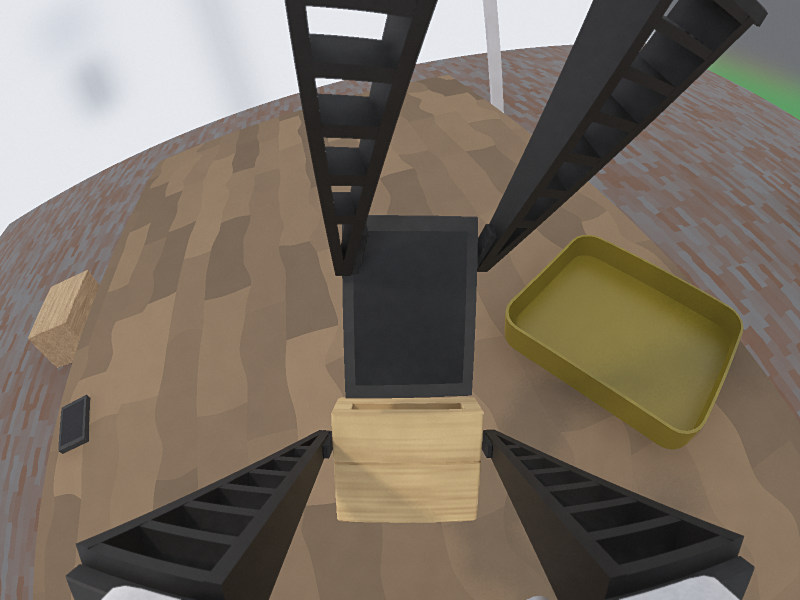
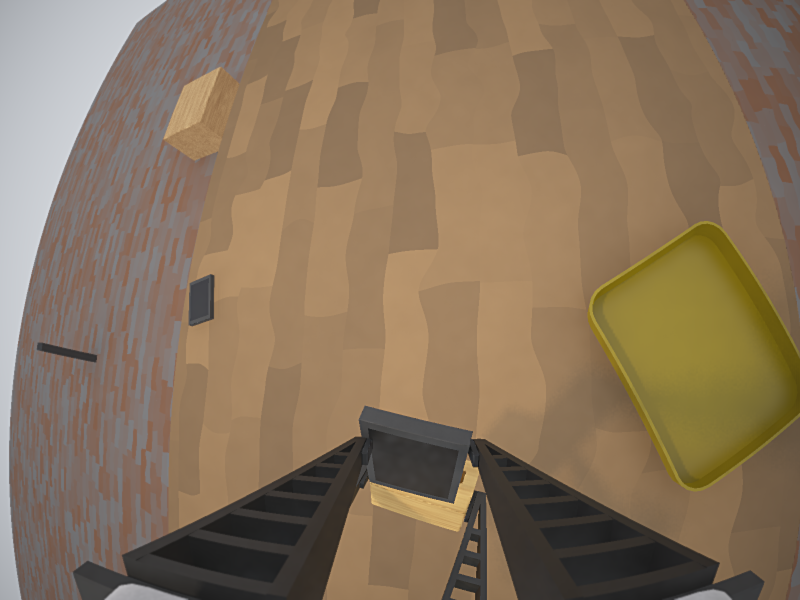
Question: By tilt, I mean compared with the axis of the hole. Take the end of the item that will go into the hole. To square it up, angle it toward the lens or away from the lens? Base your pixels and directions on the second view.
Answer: Toward the lens
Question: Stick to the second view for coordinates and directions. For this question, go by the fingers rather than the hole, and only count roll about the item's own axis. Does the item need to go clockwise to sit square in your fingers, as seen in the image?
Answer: No
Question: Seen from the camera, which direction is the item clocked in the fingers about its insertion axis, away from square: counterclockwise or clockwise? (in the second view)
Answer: clockwise
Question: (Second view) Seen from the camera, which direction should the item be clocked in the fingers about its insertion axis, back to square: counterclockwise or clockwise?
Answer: counterclockwise
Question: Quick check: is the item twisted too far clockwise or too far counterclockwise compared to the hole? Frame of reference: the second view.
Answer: counterclockwise
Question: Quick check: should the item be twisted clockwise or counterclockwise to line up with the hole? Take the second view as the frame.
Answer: clockwise
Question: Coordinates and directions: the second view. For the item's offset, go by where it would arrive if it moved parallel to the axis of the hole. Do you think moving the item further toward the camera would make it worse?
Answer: Yes
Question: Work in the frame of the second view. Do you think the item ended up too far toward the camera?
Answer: Yes
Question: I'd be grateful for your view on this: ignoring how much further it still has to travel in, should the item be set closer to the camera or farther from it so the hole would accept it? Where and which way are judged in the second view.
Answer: farther
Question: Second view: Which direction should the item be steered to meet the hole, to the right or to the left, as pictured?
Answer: It should be steered to the right.
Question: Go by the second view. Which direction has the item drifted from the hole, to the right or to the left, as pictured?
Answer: It has drifted to the left.
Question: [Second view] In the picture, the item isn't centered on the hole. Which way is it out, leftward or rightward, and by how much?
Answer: Leftward, 5.0 mm
